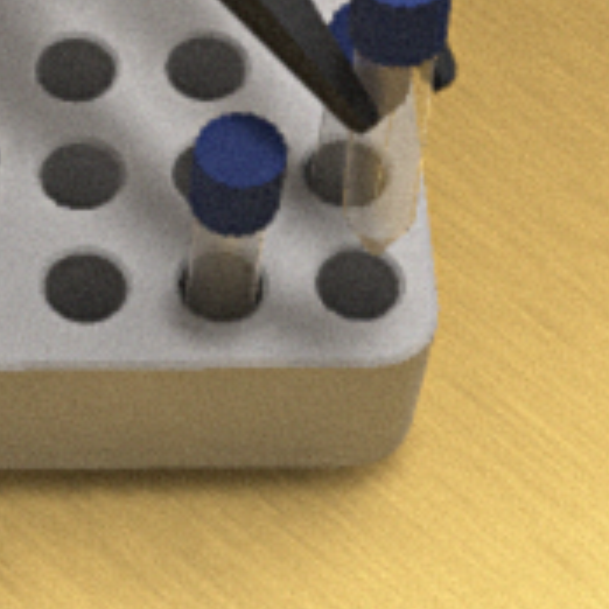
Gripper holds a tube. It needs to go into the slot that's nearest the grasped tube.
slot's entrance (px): (358, 282)
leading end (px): (375, 248)
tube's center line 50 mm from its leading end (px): (395, 53)
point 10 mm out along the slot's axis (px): (365, 249)
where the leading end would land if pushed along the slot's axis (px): (366, 289)

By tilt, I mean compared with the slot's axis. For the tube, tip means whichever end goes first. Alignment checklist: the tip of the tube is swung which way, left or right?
right

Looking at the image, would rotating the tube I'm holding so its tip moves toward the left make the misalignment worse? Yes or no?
No

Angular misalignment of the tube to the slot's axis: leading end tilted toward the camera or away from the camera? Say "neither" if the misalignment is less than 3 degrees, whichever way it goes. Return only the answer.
neither

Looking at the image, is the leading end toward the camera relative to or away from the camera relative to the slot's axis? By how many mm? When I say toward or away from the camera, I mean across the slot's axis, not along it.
toward, 1 mm
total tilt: 4 degrees
